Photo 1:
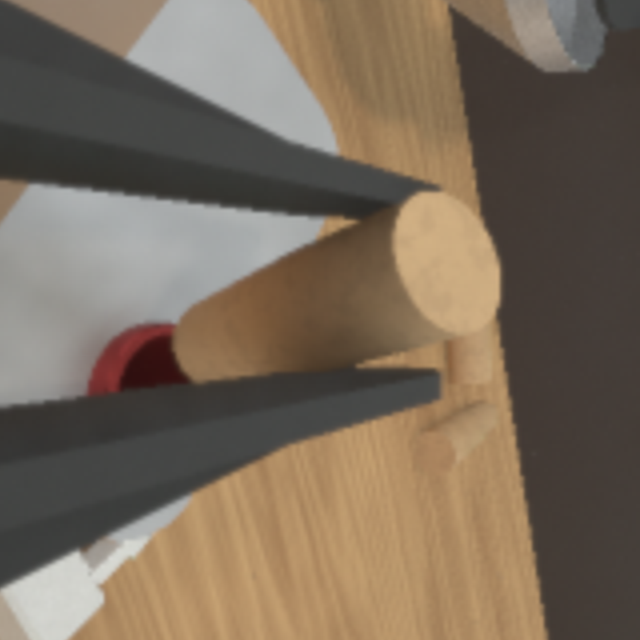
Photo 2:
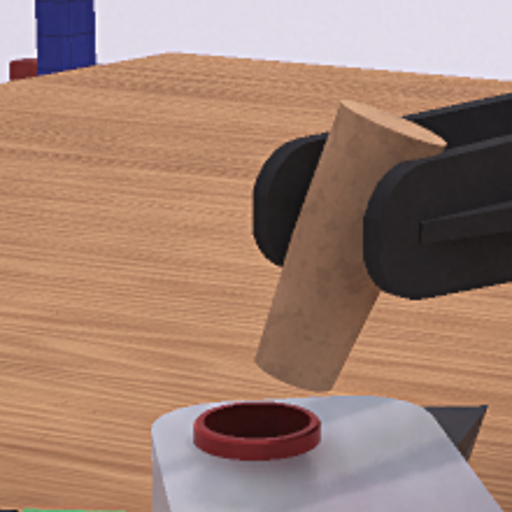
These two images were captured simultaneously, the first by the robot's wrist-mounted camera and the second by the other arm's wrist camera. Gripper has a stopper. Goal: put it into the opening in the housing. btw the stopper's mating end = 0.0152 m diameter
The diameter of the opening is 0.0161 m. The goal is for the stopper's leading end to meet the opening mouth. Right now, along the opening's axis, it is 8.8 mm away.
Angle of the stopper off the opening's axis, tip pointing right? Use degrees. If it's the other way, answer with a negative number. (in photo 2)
-20
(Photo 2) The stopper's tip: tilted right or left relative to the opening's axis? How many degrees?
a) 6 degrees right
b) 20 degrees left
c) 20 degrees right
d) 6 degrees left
b
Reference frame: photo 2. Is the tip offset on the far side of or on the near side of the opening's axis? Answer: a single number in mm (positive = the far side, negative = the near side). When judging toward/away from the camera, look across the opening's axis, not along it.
-4.2
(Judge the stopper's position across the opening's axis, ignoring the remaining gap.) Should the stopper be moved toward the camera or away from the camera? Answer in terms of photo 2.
away from the camera
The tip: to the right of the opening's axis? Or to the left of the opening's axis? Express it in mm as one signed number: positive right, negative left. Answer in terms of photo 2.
5.3
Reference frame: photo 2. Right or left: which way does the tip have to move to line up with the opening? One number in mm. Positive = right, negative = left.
-5.3
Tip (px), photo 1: (219, 345)
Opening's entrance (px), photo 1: (168, 394)
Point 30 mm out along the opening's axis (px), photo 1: (371, 400)
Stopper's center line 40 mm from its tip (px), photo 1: (450, 262)
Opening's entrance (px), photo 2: (257, 420)
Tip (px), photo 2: (293, 373)
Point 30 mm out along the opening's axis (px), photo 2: (257, 225)
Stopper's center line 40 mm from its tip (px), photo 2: (393, 122)
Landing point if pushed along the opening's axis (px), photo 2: (293, 429)
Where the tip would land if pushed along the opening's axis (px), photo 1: (162, 344)
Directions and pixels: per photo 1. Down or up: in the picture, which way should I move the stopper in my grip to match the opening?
down
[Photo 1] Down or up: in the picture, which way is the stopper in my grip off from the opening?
up
